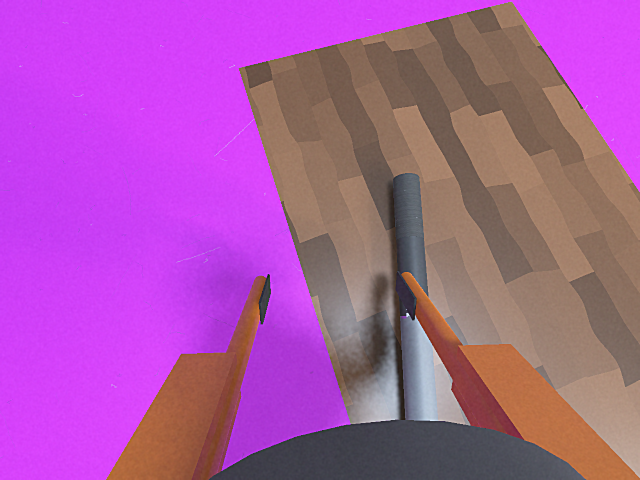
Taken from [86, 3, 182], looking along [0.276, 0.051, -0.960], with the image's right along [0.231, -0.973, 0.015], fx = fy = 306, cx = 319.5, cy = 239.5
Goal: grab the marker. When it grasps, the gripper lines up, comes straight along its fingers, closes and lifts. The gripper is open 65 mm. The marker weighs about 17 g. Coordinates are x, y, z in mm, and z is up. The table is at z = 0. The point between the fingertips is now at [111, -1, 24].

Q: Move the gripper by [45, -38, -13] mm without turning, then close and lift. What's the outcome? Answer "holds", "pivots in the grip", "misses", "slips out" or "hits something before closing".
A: holds
